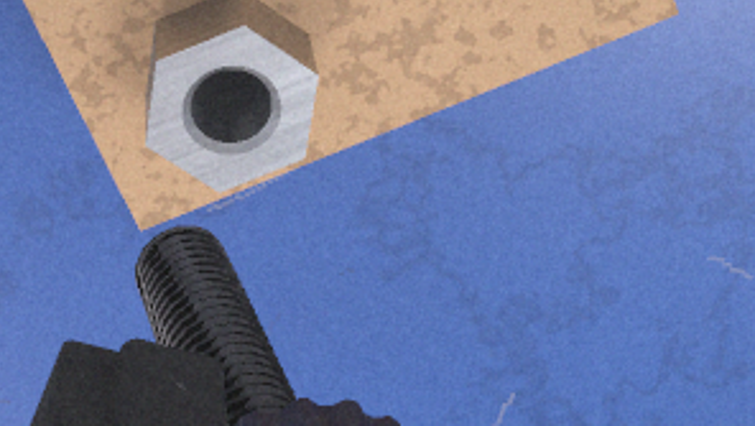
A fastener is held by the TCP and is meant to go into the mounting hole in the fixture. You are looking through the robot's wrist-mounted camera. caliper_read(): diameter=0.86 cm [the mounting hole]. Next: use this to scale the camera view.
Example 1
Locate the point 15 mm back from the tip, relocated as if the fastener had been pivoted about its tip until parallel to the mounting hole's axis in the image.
(184, 387)

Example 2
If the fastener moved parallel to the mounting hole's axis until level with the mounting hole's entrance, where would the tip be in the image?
(174, 94)

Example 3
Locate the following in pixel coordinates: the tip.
(180, 266)

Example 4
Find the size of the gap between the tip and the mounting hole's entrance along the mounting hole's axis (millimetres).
30

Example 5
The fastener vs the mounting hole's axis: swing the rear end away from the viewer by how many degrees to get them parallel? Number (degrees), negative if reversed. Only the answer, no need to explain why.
5

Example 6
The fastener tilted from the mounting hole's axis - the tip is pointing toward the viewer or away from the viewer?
Away

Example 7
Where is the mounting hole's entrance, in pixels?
(231, 110)

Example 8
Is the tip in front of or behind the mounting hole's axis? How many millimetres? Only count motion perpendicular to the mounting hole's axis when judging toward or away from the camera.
2 mm in front

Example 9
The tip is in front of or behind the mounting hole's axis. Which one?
In front
